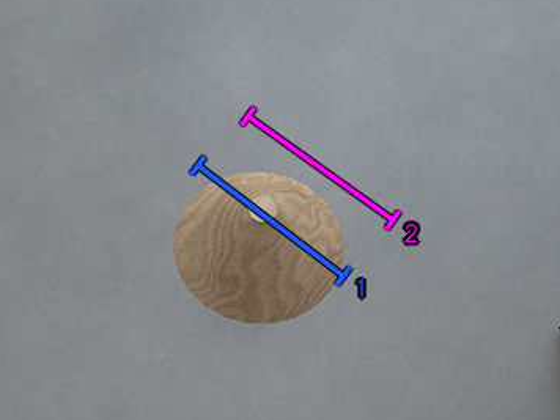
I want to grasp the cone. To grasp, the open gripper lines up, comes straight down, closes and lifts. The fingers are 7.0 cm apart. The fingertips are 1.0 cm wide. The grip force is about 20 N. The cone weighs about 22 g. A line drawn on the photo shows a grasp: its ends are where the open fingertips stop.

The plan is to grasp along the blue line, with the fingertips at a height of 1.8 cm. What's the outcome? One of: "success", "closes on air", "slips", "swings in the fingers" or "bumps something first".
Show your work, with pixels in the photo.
Open fingertips: [198, 165] and [343, 276]
Way in: clear.
The fingers overlap it by 0.9 cm from their tips.
They meet a corner or a slope.
That's too steep for friction to hold.
Answer: slips
